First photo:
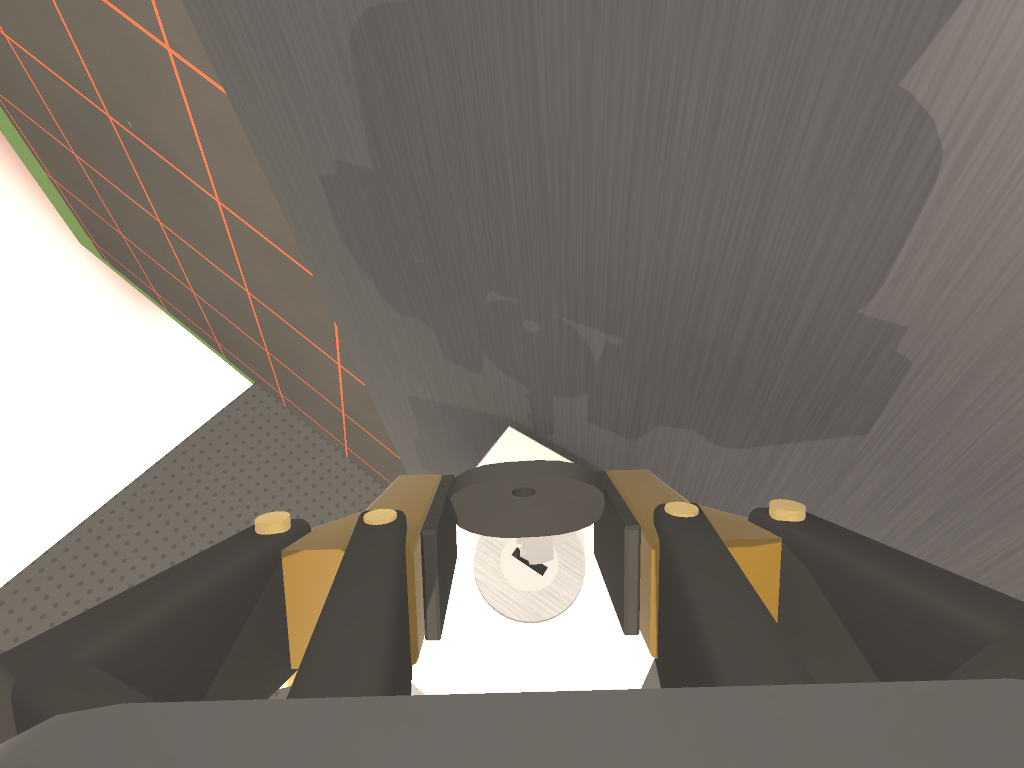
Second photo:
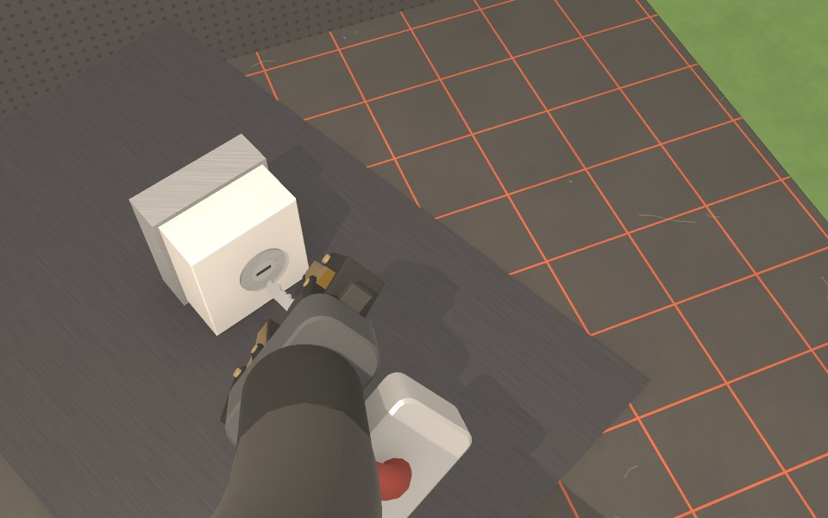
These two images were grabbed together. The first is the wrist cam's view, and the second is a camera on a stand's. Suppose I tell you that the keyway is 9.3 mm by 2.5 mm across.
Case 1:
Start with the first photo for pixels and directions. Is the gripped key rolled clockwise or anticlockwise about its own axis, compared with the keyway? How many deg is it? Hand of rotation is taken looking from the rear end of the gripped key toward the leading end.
35° anticlockwise
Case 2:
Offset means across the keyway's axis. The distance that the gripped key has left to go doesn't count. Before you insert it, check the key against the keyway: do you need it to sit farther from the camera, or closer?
Farther
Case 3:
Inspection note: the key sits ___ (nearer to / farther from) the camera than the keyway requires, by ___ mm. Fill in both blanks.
Nearer to, 2.5 mm
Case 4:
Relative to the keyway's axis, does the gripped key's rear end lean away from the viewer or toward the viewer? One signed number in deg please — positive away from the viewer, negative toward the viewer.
-2
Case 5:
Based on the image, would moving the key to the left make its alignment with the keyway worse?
No
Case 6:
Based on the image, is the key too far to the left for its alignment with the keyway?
No
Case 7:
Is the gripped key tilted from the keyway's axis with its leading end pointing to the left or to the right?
Right
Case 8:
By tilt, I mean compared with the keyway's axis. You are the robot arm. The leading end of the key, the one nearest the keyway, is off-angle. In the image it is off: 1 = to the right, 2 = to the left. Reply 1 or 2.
1
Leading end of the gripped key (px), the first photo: x=535, y=560
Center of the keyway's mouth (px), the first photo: x=529, y=561
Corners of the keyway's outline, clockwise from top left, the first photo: x=516, y=546, x=547, y=567, x=542, y=576, x=511, y=555
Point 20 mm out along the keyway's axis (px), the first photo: x=531, y=530
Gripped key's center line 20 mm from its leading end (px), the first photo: x=530, y=530
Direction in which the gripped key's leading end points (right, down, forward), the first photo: [0.08, 0.58, 0.81]
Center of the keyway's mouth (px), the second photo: x=263, y=270
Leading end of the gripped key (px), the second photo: x=269, y=282
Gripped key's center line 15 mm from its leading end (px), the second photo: x=286, y=298
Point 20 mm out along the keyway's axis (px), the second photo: x=285, y=295
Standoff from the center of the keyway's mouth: 8.8 mm
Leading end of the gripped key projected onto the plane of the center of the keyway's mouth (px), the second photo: x=259, y=271
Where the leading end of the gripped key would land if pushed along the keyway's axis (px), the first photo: x=533, y=572
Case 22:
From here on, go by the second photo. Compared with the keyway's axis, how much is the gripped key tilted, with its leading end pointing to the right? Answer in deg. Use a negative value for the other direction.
-4
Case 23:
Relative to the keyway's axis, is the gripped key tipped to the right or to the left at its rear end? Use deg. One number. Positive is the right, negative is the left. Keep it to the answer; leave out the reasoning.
+4
